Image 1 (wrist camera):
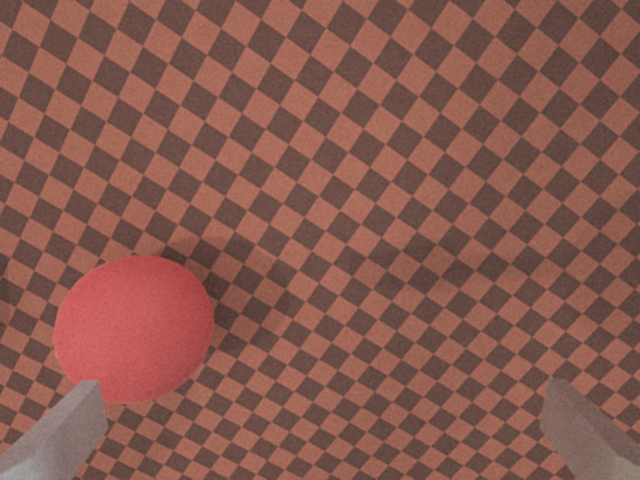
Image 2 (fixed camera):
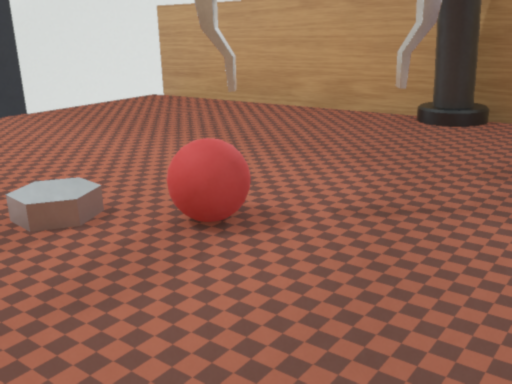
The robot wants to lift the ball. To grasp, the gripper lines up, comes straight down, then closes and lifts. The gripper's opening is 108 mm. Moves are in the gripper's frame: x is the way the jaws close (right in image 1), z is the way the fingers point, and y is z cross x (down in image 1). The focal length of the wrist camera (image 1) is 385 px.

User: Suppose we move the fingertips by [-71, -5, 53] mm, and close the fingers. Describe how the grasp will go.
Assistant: It's held firmly, and lifts cleanly.
